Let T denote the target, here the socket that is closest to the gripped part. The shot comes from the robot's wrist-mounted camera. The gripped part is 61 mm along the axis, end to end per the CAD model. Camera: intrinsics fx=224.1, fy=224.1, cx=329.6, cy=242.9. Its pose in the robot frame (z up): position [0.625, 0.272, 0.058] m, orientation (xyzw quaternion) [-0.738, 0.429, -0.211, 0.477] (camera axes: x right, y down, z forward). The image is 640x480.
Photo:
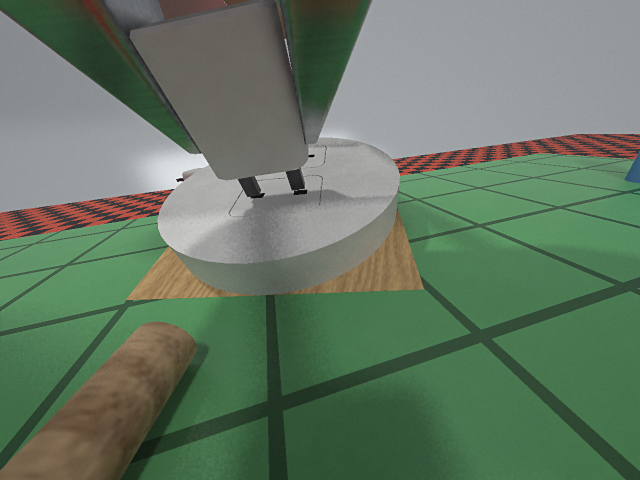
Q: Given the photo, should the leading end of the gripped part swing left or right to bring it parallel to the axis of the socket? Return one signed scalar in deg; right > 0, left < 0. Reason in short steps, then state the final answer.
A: Leading end at [276, 191]
50 mm back along its center line: [223, 62]
If it were straight, that would be at [235, 57]
The difference has a component of 12.1 px left
At about 3.2 px/mm, that's 12.1 / 3.2 = 3.8 mm
Its tail end leans asin(3.8 / 50) = 4° that way, so its leading end points right
So: -4
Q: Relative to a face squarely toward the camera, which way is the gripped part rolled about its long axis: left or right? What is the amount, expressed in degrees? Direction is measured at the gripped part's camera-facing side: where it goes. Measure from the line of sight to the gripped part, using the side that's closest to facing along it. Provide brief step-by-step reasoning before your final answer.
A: Across its leading end, its midline runs from [248, 195] to [305, 186]
Square to the camera, that would run from [248, 201] to [303, 181]
So it's rolled about 20° left
So: left, 20 deg
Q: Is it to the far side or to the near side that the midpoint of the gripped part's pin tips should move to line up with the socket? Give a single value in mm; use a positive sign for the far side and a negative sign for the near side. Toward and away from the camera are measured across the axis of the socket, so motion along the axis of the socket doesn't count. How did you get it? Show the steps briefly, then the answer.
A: Leading end at [276, 191], socket at [278, 194]
Gap along the axis ≈ 3.0 mm
Pushed straight in, it lands at [278, 196]
Its miss has a component of 2.1 px to the near side
Scale that way ≈ 0.99 px/mm
Offset = 2.1 / 0.99 = 2.1 mm
So: 2.1
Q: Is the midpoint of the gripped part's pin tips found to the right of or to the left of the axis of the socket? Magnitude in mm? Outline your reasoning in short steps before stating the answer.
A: Leading end at [276, 191], socket at [278, 194]
Gap along the axis ≈ 3.0 mm
Pushed straight in, it lands at [278, 196]
Its miss has a component of 1.3 px left
Scale that way ≈ 2.04 px/mm
Offset = 1.3 / 2.04 = 0.6 mm
So: left, 0.6 mm
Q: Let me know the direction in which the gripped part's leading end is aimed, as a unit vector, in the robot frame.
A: [0.36, 0.17, -0.92]
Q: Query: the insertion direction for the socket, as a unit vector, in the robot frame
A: [0.24, 0.13, -0.96]
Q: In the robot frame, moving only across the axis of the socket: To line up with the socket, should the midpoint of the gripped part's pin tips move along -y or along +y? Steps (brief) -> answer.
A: Move right ≈ 0.7 mm, along [0.75, -0.66, 0.09]
Move to the far side ≈ 2.1 mm, along [0.62, 0.74, 0.26]
y: 0.7 × -0.66 + 2.1 × 0.74 = 1.1 mm
So: +y
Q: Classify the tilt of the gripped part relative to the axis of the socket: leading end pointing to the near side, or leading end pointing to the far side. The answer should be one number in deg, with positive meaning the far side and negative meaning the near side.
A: 7
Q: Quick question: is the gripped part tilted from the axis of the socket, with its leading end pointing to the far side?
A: yes
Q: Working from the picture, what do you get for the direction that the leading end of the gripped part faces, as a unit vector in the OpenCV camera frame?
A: [0.14, 0.62, 0.77]
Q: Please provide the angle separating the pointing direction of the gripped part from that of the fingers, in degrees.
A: 6 deg
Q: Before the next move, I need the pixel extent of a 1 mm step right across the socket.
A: 2.0
